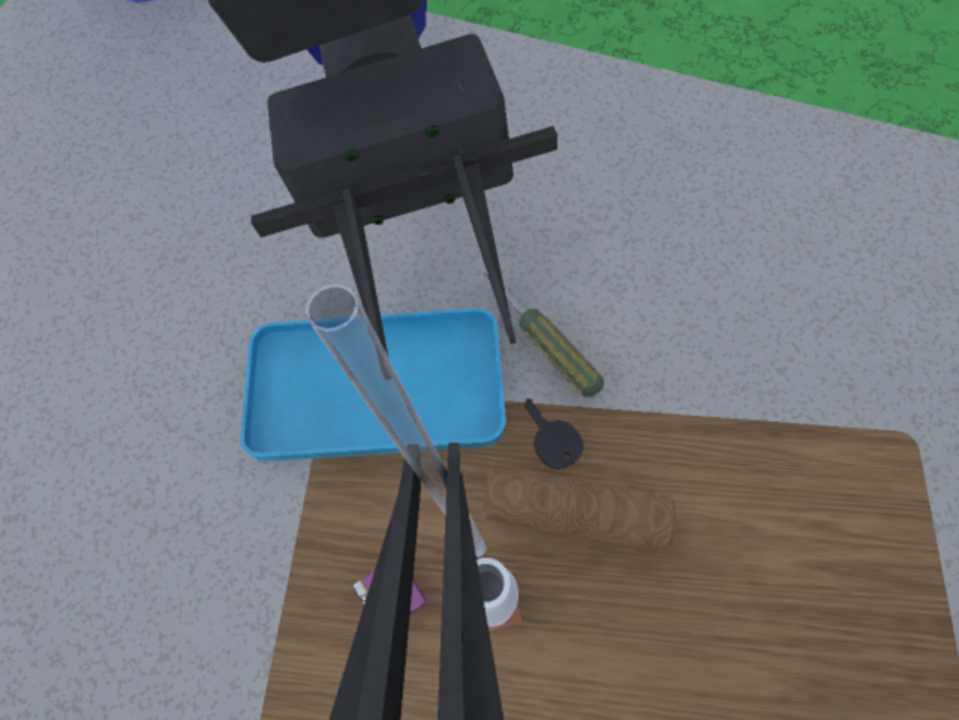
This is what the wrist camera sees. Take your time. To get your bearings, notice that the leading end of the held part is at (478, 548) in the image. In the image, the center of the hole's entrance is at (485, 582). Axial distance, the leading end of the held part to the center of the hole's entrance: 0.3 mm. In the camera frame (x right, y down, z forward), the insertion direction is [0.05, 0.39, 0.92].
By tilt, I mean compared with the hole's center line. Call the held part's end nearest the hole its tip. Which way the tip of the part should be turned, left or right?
It should be turned to the left.
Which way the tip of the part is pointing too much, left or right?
It points too much to the right.
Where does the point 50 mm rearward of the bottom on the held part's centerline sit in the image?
(461, 520)
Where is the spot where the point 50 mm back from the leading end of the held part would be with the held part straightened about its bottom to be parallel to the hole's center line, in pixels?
(472, 524)
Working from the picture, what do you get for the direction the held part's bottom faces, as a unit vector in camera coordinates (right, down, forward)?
[0.11, 0.41, 0.91]
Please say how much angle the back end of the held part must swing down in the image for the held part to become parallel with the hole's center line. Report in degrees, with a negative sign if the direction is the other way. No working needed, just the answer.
1
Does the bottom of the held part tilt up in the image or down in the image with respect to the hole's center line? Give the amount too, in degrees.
down, 1°
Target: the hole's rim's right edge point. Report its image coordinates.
(504, 582)
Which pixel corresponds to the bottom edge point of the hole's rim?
(486, 602)
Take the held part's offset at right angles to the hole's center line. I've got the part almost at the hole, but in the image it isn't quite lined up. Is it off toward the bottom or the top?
top
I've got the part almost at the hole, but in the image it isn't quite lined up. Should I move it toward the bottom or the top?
bottom
